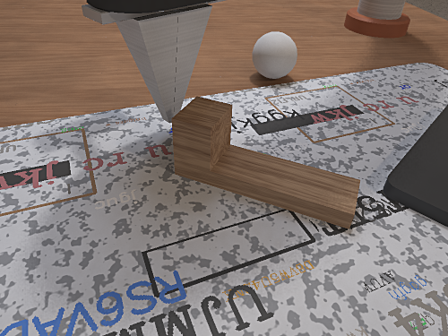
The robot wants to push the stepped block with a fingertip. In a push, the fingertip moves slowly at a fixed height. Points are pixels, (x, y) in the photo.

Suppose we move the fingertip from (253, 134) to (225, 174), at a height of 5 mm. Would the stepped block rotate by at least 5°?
Yes
